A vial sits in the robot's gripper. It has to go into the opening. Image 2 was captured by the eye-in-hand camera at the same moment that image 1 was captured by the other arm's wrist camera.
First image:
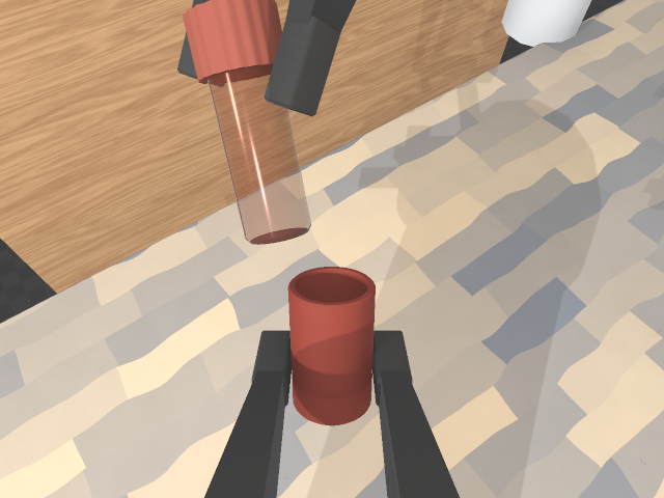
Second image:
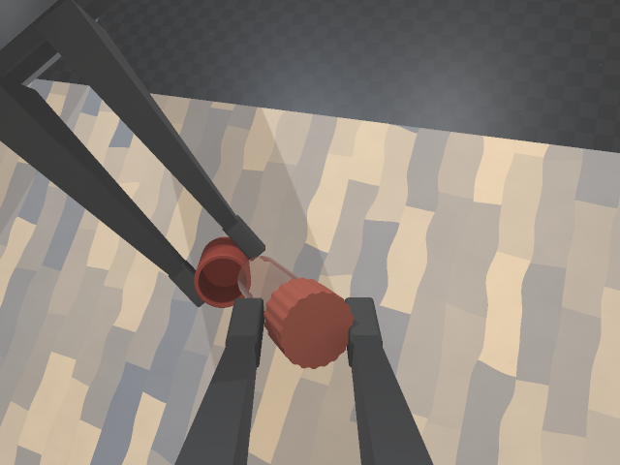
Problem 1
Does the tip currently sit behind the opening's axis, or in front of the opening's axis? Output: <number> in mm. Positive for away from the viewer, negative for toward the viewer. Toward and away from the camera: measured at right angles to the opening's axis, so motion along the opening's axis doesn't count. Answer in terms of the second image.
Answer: -3.1

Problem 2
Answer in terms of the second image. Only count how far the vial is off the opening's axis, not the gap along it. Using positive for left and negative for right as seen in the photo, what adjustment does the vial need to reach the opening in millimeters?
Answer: +10.6 mm

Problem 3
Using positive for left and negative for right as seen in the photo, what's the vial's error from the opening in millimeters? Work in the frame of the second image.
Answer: -10.6 mm

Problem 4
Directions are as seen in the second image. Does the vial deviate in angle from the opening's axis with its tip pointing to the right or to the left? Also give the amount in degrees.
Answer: 13.9 degrees left

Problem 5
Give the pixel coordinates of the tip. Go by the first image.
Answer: (279, 235)

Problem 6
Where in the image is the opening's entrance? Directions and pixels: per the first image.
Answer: (331, 284)

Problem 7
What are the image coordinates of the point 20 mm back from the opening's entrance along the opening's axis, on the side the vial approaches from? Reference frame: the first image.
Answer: (331, 182)

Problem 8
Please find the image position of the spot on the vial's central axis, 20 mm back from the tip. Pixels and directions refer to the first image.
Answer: (256, 131)

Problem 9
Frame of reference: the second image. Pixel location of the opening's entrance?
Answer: (222, 281)

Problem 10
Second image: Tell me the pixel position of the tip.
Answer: (259, 277)

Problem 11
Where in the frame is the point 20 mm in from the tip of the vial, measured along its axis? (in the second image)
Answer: (283, 299)

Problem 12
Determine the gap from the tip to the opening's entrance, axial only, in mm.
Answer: 8.3

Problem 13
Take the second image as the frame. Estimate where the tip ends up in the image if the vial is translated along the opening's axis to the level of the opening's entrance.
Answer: (258, 269)

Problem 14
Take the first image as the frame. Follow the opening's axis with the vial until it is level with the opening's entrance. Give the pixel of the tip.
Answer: (281, 274)

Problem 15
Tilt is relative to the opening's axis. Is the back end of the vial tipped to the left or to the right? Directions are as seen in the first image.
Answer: left

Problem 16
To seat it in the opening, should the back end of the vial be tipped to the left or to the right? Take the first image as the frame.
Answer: right

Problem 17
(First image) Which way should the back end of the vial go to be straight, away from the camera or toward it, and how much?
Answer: Toward the camera, 9.8 degrees.
